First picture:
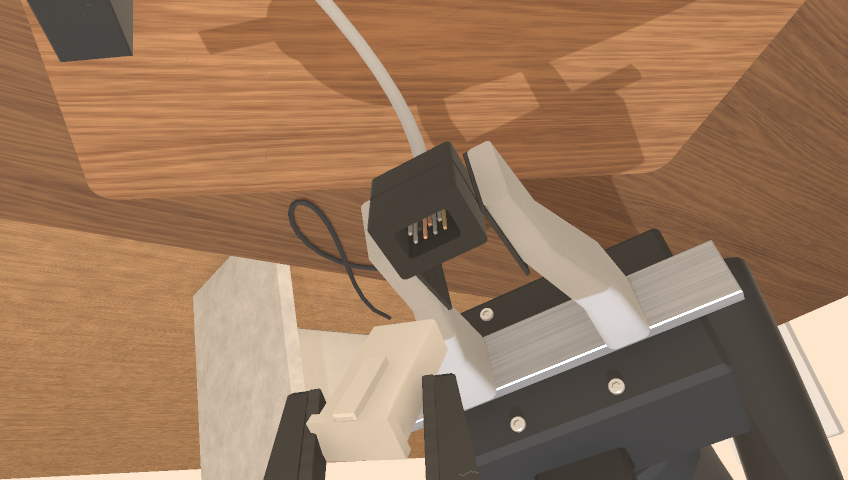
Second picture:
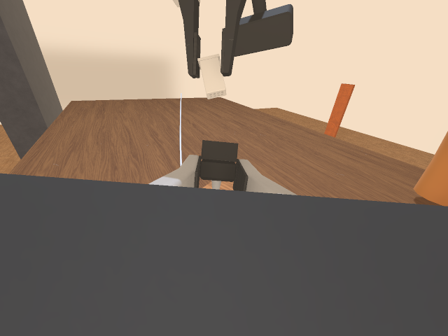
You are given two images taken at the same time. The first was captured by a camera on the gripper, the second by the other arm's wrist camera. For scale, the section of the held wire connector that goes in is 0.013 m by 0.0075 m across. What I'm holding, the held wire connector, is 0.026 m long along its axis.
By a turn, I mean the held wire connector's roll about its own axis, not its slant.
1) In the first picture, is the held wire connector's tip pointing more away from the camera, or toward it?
away
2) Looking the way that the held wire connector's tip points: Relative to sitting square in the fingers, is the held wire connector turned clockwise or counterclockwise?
counterclockwise
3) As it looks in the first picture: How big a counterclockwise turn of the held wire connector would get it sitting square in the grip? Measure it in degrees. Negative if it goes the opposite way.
-11.9
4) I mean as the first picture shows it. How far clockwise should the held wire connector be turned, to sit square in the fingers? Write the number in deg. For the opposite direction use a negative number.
+11.9
